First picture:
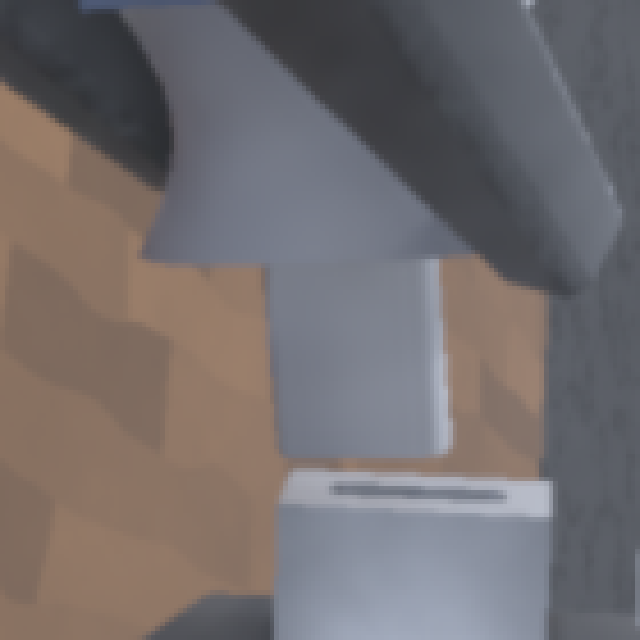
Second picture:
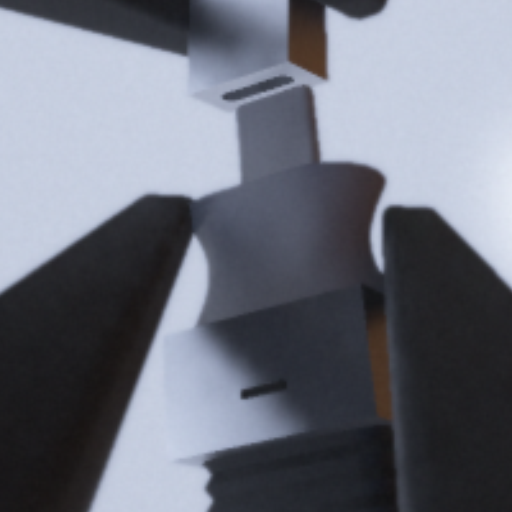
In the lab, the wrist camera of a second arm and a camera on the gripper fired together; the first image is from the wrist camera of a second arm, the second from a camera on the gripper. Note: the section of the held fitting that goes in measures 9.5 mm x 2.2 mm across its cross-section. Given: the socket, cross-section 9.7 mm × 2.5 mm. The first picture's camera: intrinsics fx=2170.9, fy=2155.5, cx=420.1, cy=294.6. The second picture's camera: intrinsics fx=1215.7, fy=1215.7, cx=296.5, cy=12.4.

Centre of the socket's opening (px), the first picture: [418, 492]
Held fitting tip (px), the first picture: [363, 453]
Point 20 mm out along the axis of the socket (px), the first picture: [432, 124]
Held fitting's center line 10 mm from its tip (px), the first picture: [350, 270]
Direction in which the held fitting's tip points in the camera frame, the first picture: [0.07, 0.98, 0.18]
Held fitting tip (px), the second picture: [273, 99]
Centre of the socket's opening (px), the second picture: [257, 88]
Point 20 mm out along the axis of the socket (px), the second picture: [257, 268]
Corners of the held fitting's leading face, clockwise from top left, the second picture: [234, 107], [304, 83], [314, 90], [244, 114]
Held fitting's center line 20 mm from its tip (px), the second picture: [291, 279]
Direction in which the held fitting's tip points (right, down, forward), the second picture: [-0.09, -0.86, 0.50]
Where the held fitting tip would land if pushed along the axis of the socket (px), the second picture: [273, 79]
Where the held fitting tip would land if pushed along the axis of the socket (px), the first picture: [362, 493]

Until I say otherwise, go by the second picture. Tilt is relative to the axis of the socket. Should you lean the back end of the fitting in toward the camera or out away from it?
away

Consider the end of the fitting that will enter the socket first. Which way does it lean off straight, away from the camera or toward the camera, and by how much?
Away from the camera, 4.1°

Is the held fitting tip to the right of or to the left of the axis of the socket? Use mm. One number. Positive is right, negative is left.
1.8

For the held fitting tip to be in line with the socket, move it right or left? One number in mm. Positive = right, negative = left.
-1.8

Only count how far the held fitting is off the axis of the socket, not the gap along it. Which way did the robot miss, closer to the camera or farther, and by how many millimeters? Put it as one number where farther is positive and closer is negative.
-2.4 mm

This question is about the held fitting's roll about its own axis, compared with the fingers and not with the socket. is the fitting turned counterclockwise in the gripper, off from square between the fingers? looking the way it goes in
yes

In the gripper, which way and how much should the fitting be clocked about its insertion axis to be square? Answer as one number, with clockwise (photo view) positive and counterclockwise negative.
28.8°

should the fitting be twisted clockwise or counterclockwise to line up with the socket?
counterclockwise

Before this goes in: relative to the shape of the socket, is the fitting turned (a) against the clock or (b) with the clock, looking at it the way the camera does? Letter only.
b

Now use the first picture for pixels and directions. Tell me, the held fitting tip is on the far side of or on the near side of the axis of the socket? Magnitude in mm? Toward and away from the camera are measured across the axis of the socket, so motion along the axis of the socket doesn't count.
0.6 mm to the near side

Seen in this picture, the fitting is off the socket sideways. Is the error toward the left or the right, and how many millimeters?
Toward the left, 3.0 mm

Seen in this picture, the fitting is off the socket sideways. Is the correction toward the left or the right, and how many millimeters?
Toward the right, 3.0 mm
